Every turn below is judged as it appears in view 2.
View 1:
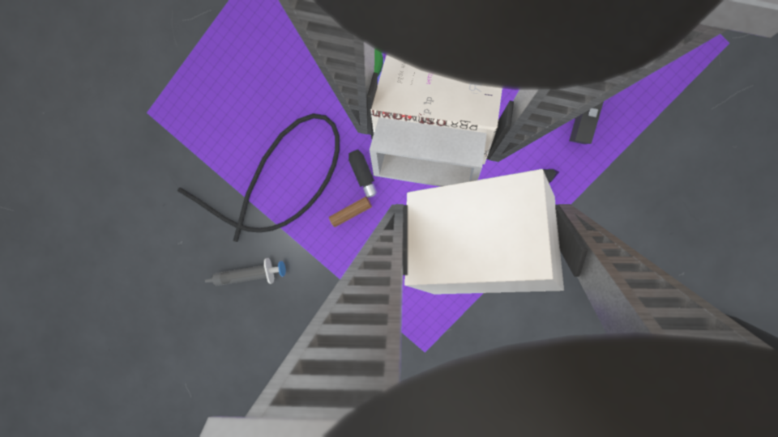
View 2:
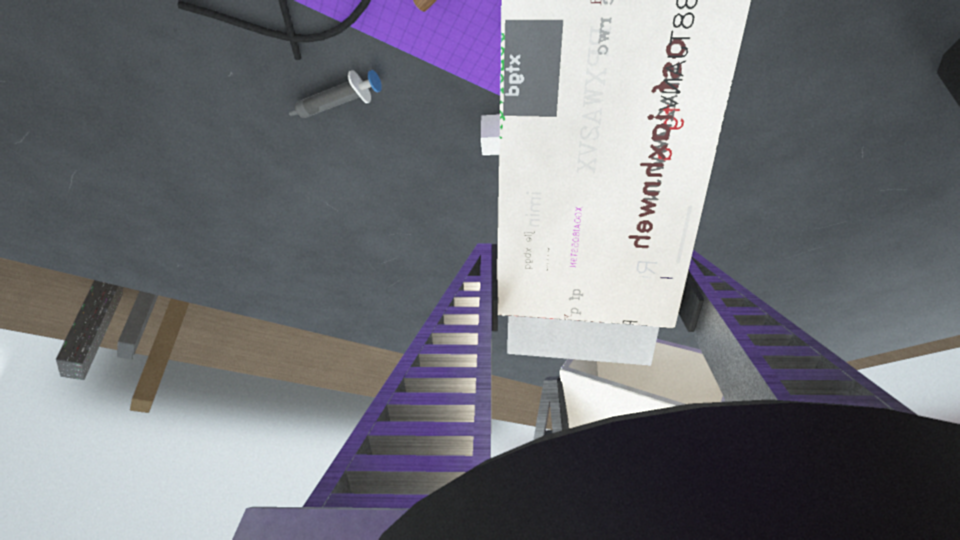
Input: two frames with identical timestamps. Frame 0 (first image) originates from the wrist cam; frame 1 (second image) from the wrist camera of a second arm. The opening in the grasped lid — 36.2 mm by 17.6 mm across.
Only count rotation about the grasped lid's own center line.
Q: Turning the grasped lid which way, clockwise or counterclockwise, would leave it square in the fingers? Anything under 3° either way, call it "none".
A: Counterclockwise
